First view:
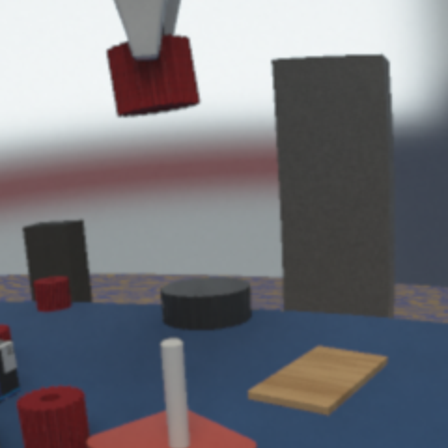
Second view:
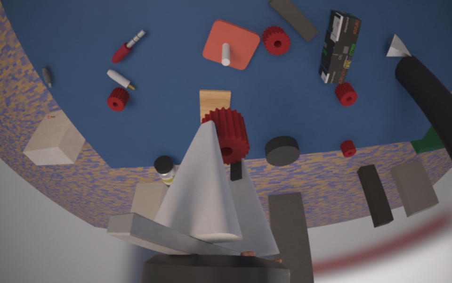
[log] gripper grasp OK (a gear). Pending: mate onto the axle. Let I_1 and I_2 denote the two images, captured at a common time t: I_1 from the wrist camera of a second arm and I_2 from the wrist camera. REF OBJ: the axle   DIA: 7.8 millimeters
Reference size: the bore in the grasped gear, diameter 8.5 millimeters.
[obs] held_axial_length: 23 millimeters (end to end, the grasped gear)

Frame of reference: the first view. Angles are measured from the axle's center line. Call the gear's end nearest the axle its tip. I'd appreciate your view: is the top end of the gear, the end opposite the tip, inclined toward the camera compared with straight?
No
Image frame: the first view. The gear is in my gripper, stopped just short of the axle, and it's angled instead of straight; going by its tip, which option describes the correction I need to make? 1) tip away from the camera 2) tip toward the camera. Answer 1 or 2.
1
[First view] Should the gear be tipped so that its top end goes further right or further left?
right
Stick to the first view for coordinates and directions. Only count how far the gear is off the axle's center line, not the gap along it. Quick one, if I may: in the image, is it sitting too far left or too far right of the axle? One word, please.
right
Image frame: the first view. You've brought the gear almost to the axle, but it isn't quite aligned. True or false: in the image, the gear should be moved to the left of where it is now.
True
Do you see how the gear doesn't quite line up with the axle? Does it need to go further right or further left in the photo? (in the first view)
It needs to go further left.
